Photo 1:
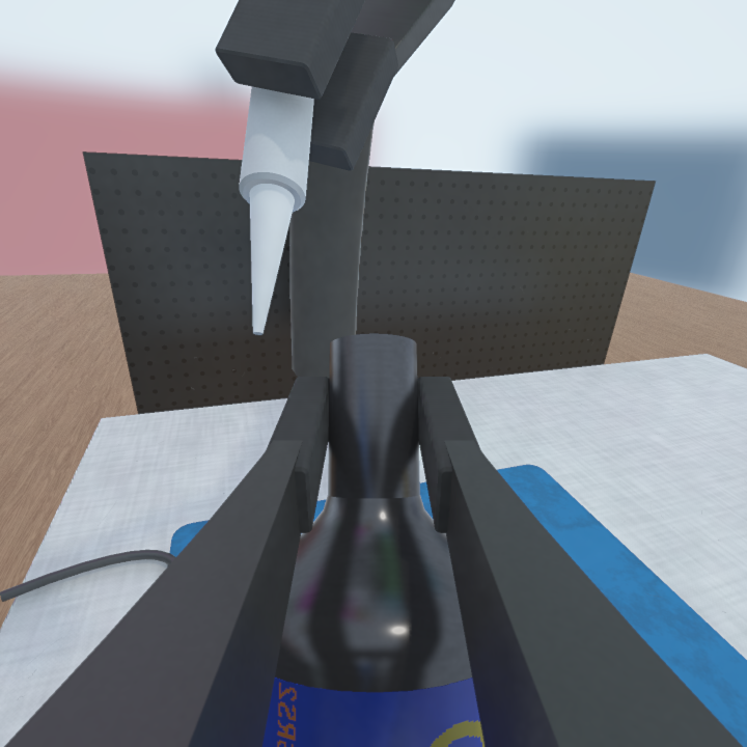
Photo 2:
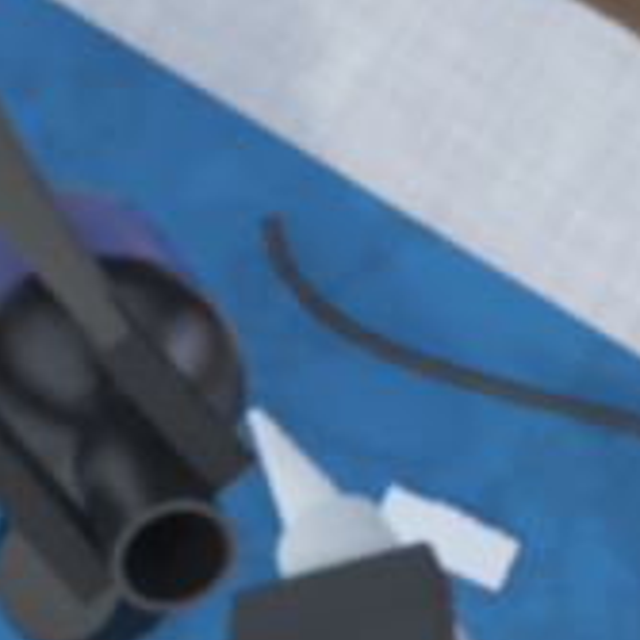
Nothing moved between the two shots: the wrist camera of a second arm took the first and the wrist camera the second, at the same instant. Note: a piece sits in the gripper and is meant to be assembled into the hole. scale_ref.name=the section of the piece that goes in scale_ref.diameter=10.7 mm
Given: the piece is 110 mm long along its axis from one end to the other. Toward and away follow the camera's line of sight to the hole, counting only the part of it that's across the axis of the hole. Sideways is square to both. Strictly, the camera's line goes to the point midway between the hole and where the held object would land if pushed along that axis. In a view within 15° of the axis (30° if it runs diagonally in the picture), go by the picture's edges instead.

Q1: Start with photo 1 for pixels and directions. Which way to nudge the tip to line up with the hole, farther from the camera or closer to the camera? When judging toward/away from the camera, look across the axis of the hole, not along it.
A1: Farther

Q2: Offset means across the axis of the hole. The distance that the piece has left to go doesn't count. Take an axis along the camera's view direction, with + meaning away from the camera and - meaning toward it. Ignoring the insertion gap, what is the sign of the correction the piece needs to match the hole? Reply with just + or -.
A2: +

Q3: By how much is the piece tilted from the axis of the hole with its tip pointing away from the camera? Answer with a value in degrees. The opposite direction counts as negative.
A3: -2

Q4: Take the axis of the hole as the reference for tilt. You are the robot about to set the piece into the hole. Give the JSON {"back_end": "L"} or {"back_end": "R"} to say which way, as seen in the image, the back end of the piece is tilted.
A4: {"back_end": "R"}

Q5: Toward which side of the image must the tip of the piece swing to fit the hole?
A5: Right

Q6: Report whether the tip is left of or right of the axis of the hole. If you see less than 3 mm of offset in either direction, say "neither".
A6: Left

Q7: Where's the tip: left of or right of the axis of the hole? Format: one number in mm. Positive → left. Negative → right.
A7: 27.1
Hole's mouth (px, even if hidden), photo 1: [373, 345]
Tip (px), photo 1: [257, 333]
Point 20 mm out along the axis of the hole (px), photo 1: [372, 270]
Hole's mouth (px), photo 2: [175, 557]
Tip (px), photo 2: [255, 414]
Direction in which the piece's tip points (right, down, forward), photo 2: [-0.32, -0.52, 0.79]
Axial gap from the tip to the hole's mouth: 0.2 mm
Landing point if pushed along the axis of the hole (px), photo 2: [255, 414]
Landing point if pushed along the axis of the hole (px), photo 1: [257, 334]
